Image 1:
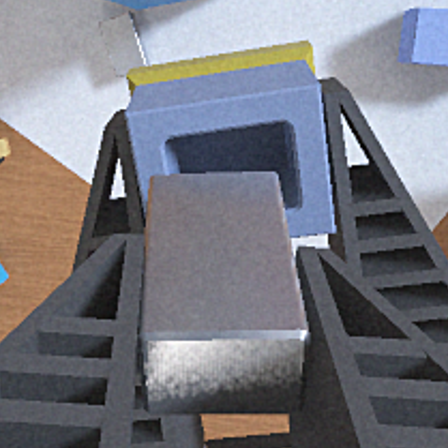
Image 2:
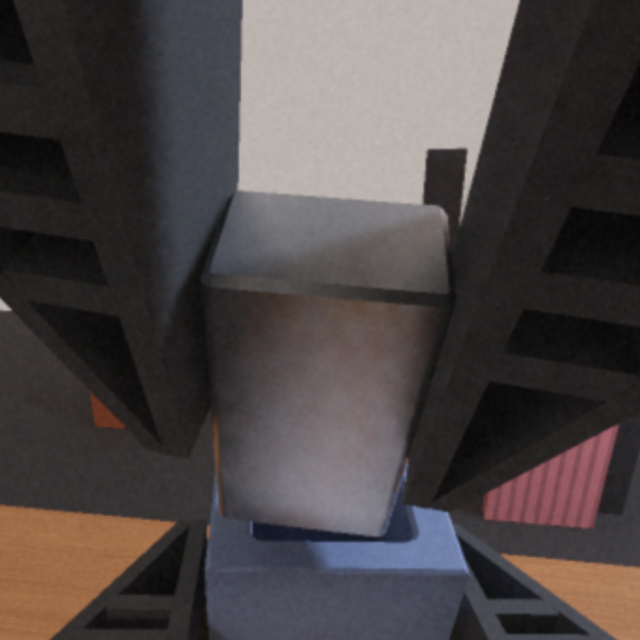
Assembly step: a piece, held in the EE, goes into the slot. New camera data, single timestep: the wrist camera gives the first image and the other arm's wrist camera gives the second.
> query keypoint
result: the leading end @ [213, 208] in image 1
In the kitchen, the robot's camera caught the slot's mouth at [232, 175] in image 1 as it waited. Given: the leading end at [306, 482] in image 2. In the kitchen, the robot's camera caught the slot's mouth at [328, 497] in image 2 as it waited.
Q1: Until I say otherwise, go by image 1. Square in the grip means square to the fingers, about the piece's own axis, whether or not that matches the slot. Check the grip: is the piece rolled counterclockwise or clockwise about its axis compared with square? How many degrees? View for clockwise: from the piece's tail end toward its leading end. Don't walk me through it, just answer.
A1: 6.6° counterclockwise
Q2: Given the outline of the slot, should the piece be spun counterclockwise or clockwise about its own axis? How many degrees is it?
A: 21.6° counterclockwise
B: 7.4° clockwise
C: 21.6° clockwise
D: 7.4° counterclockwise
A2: D
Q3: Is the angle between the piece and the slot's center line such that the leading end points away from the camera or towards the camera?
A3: Towards
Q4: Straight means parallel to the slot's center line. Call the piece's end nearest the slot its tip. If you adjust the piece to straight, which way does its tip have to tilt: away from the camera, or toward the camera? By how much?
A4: Away from the camera, 13.1 degrees
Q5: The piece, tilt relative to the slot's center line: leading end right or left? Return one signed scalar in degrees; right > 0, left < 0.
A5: -1.2
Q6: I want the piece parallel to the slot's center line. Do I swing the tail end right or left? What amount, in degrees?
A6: 1.2° left
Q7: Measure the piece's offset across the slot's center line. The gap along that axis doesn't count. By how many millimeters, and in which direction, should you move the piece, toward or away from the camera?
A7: 2.8 mm toward the camera
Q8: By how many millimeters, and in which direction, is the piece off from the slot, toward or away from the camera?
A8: 2.8 mm away from the camera
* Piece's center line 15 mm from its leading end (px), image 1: [218, 289]
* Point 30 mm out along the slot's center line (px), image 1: [240, 290]
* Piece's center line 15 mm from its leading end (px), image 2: [317, 372]
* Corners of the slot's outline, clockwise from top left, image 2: [253, 461], [395, 463], [416, 539], [251, 537]
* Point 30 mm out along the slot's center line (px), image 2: [359, 213]
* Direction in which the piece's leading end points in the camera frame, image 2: [-0.01, 0.64, 0.77]
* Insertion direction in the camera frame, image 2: [-0.02, 0.80, 0.60]
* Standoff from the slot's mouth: 4.3 mm
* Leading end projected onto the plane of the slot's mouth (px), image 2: [303, 513]
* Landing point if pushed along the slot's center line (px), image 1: [213, 195]
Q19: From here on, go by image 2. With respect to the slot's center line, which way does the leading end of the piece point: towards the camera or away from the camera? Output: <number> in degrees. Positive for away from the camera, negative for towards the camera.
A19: 13.1
